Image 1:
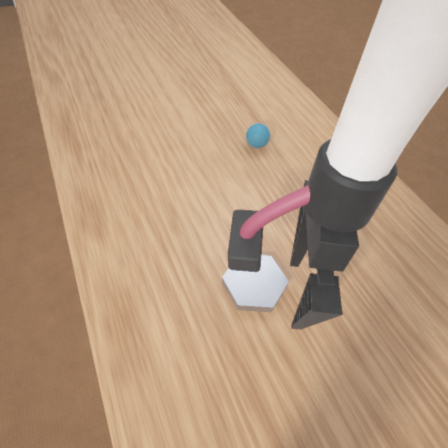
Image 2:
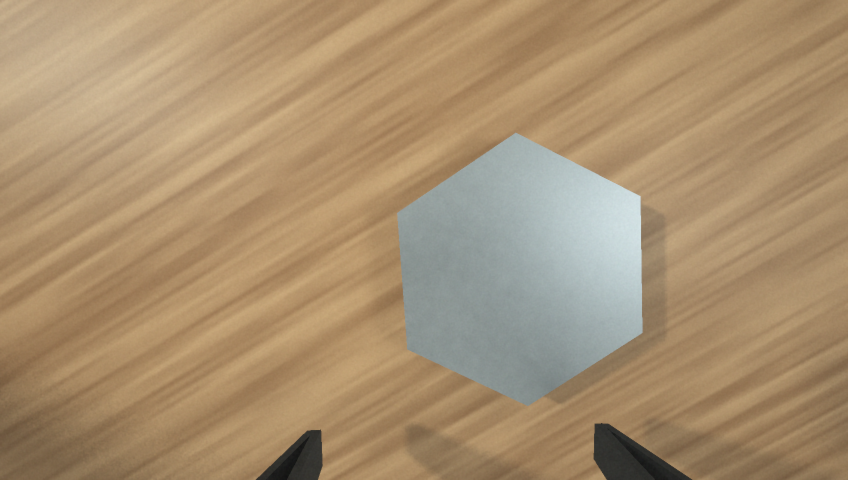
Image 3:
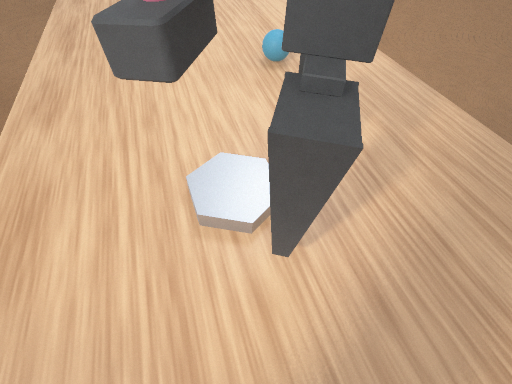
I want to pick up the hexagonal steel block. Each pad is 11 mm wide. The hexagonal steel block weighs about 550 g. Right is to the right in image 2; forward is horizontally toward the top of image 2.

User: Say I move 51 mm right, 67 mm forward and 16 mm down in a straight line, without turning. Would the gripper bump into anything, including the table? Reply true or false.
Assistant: true
